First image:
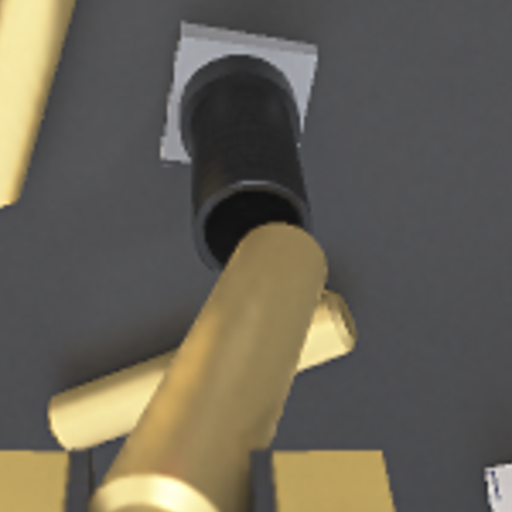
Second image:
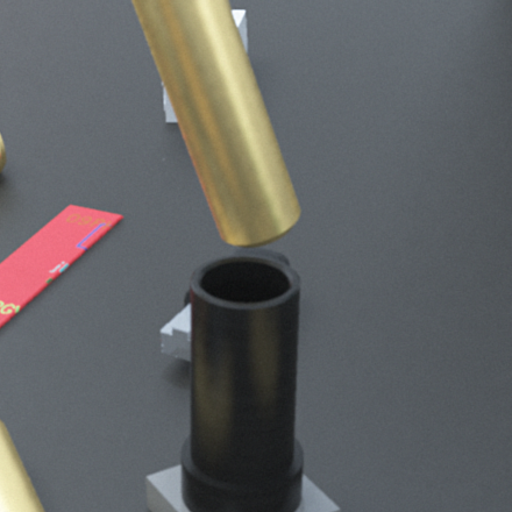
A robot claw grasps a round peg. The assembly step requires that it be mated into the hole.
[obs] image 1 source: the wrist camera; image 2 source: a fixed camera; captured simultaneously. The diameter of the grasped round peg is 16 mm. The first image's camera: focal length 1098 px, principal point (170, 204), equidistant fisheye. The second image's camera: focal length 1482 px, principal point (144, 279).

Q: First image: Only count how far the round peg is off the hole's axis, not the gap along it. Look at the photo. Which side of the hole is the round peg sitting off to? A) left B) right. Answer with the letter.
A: B

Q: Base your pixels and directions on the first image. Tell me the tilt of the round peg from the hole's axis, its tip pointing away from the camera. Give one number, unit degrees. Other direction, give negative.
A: 14.1

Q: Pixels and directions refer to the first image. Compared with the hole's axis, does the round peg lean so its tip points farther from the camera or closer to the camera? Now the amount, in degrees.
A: 14.1 degrees farther

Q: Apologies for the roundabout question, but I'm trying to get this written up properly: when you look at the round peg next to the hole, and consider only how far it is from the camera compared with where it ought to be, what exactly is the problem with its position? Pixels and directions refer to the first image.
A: It's too far from the camera

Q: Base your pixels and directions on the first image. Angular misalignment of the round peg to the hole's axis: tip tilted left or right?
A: right

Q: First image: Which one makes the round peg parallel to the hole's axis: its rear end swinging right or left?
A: right
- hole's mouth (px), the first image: (253, 234)
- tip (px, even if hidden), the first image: (281, 264)
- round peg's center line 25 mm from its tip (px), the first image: (254, 324)
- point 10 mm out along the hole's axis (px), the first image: (257, 266)
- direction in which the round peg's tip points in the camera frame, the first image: [0.25, -0.31, 0.92]
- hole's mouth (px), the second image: (245, 279)
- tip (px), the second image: (263, 230)
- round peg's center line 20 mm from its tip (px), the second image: (230, 139)
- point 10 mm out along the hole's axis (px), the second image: (246, 233)
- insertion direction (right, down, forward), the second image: [0.02, 0.87, 0.49]
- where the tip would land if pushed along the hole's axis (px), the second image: (262, 273)
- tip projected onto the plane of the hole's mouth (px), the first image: (277, 234)

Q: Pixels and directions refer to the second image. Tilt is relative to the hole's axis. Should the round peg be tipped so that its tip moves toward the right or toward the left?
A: Its tip should move toward the left.

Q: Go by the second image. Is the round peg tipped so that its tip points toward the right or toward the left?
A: Its tip points toward the right.
